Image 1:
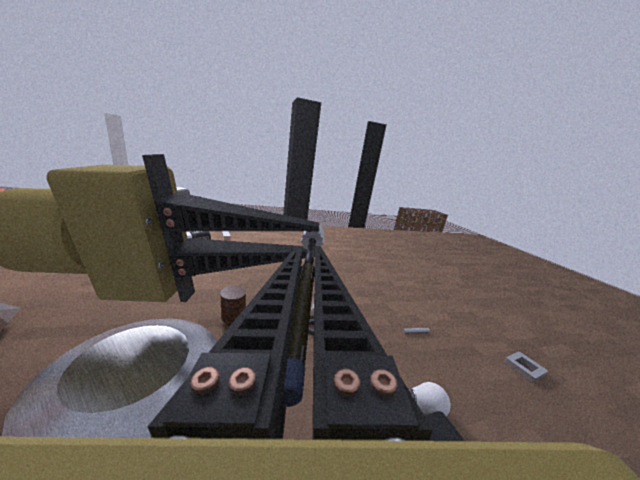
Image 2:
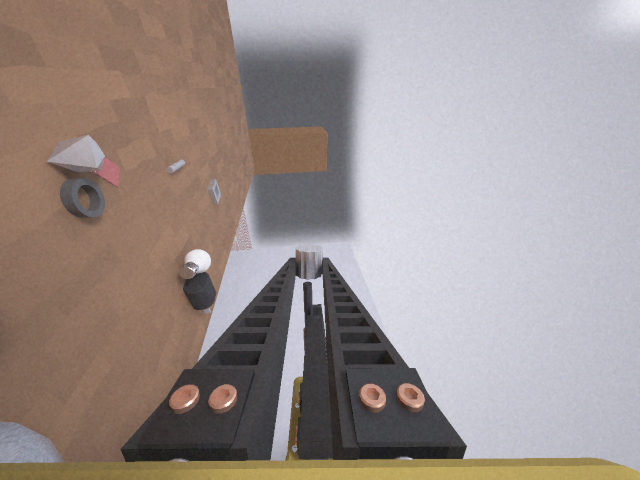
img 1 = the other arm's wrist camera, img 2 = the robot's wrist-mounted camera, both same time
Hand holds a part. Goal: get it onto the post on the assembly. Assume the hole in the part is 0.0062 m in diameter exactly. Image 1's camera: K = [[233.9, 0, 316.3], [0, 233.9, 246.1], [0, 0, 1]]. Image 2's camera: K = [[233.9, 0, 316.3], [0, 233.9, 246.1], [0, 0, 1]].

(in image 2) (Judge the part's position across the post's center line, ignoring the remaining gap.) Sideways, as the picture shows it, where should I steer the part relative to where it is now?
Further left
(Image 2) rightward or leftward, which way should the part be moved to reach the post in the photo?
leftward
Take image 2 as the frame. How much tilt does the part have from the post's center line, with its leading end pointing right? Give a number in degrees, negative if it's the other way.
-2
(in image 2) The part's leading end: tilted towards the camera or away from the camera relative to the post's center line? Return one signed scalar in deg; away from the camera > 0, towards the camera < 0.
-2
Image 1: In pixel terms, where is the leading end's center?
(312, 241)
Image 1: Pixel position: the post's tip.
(311, 246)
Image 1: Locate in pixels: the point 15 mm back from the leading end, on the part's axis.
(314, 234)
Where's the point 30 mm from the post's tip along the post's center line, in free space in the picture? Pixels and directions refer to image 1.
(313, 233)
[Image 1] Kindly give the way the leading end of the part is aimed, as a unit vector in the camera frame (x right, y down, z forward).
[-0.08, 0.42, -0.90]
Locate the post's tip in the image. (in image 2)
(307, 283)
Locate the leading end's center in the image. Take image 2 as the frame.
(308, 274)
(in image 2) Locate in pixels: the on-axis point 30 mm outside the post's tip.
(305, 239)
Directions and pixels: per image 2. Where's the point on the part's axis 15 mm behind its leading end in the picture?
(309, 251)
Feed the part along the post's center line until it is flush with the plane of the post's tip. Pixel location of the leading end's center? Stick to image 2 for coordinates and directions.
(309, 283)
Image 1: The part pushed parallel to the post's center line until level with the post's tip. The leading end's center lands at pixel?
(311, 245)
